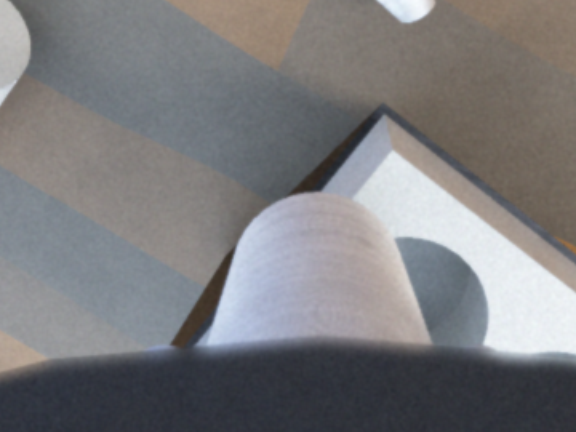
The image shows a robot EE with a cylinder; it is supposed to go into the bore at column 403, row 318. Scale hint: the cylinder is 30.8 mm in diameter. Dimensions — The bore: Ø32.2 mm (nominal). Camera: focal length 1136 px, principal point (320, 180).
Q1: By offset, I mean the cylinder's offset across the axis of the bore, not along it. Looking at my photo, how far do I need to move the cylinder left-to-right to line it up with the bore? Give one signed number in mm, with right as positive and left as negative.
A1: +15.4 mm
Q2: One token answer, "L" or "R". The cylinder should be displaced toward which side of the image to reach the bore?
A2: R
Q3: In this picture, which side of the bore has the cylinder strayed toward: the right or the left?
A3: It has strayed toward the left.
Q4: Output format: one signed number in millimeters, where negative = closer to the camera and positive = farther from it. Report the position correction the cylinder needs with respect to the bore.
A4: 12.0
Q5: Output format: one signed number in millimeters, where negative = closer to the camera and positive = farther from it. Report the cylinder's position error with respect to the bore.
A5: -12.0
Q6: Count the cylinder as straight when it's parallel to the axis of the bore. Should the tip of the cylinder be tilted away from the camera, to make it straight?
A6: No
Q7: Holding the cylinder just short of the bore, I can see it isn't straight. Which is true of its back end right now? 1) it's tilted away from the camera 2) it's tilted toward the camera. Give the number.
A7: 2
